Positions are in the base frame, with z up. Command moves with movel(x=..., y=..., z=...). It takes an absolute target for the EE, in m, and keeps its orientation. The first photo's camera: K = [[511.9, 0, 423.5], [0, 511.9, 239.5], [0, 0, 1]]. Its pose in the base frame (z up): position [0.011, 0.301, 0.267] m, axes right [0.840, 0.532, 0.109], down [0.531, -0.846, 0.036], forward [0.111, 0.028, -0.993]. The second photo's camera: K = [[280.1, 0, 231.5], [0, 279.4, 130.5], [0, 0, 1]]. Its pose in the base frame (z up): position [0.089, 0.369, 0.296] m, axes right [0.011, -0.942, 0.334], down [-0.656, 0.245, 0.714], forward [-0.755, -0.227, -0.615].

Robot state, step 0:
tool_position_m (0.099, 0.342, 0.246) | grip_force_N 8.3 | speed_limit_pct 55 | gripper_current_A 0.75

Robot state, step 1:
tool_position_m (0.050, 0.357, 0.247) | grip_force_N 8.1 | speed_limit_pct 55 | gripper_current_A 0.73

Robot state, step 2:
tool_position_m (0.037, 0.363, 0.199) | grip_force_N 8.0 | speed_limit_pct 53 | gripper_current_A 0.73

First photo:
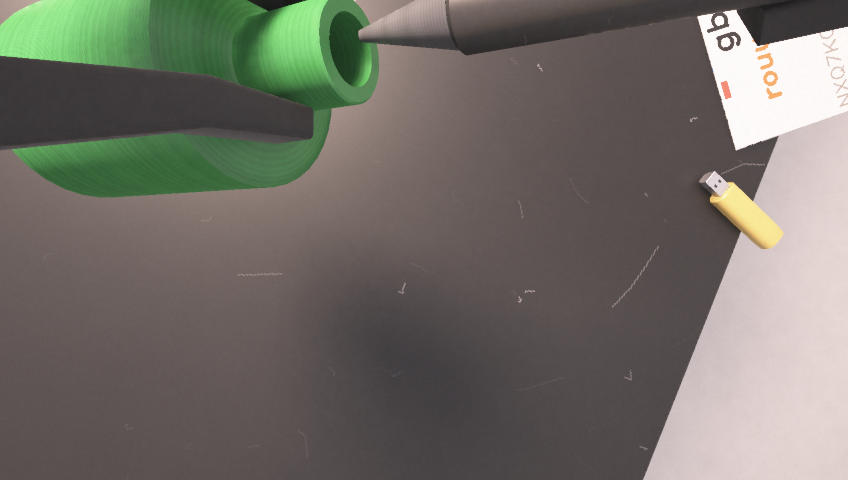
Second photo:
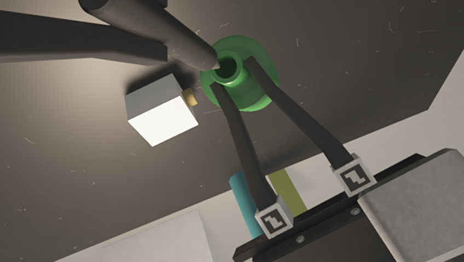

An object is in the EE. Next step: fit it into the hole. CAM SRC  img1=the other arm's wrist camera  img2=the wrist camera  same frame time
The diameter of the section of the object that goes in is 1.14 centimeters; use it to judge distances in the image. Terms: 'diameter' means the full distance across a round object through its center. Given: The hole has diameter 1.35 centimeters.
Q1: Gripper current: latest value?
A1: 0.73 A

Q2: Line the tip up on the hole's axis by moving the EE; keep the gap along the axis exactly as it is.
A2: movel(x=0.038, y=0.359, z=0.201)
